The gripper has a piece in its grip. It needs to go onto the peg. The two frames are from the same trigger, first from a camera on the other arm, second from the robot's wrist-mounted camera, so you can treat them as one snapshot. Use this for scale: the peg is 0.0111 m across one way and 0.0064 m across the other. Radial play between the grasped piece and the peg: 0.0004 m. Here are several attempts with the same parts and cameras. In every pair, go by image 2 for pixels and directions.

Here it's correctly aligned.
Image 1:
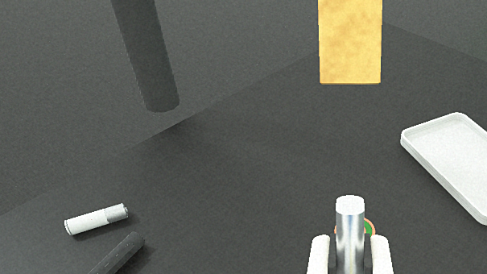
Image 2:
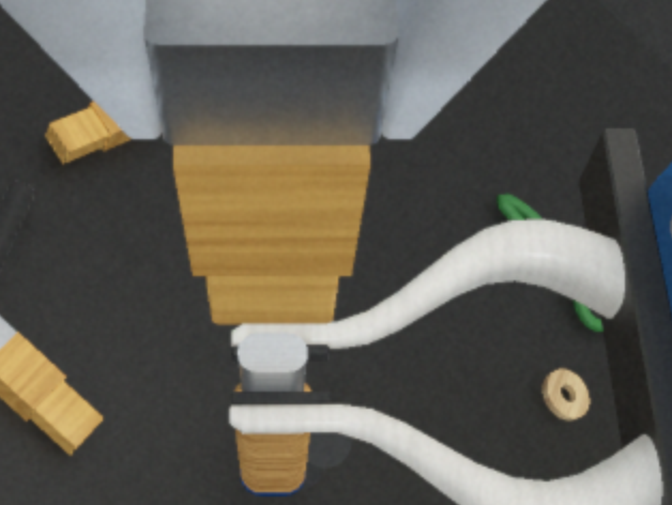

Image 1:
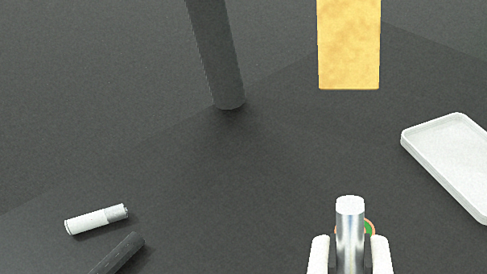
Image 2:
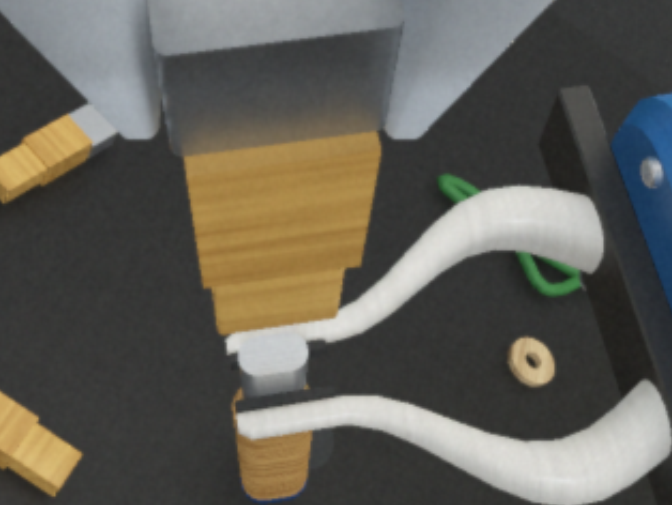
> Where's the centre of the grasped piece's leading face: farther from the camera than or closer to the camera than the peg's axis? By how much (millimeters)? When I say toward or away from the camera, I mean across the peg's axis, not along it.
0 mm
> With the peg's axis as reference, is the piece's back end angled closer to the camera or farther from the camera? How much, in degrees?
0 deg
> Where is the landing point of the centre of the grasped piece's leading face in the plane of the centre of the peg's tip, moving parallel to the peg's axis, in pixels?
[272, 355]
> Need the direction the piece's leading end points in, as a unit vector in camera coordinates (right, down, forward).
[0.00, 0.49, 0.87]

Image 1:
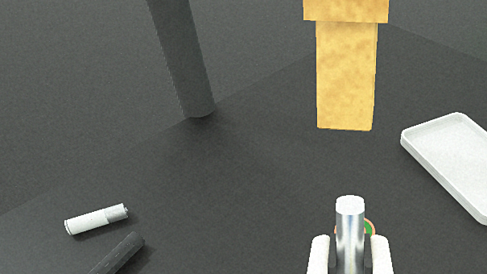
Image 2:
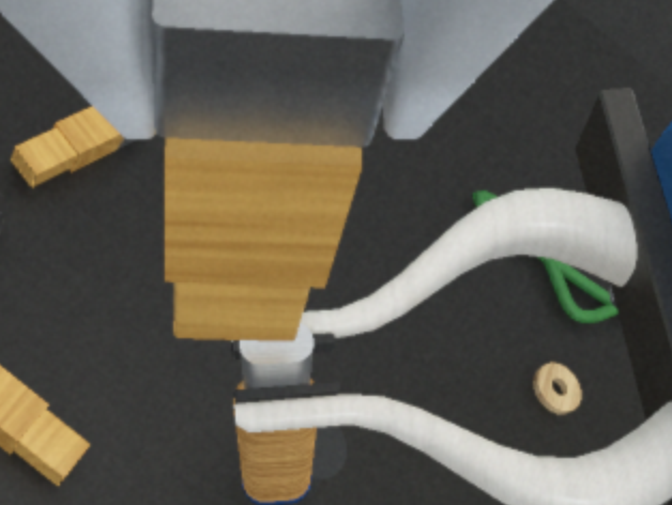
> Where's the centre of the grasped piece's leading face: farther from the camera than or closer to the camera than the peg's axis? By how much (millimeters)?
Closer, 1 mm
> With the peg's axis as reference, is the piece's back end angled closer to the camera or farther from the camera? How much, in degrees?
Farther, 2 deg
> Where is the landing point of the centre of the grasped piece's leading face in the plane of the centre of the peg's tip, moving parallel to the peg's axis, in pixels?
[240, 349]
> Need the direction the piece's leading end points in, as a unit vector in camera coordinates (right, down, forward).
[-0.09, 0.52, 0.85]
